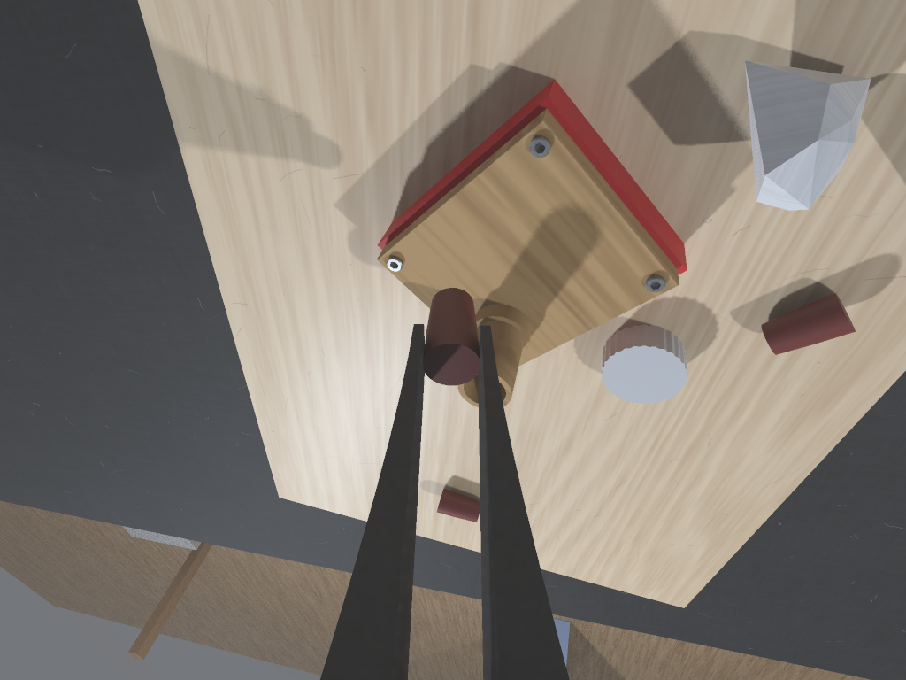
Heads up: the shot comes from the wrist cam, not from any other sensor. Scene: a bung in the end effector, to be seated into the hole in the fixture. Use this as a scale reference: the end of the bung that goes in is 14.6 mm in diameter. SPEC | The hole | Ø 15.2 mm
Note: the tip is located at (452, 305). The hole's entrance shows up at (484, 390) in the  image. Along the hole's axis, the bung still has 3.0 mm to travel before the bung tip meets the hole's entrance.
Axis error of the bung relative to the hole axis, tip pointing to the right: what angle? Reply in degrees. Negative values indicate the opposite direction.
-13
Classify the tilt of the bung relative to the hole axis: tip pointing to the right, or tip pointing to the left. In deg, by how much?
left, 13°
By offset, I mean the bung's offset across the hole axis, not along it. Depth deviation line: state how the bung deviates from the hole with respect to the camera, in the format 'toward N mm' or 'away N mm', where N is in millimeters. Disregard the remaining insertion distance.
toward 35.7 mm
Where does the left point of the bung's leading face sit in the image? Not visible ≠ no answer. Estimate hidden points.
(431, 301)
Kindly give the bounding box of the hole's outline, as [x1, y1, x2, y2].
[463, 375, 505, 405]
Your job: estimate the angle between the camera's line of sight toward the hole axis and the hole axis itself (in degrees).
48°
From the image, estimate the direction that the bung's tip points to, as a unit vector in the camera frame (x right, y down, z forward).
[0.01, -0.66, 0.75]
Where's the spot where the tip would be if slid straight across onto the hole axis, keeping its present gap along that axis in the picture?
(482, 397)
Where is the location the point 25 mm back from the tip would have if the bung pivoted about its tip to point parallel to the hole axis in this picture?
(430, 361)
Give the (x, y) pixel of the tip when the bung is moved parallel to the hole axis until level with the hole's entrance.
(454, 299)
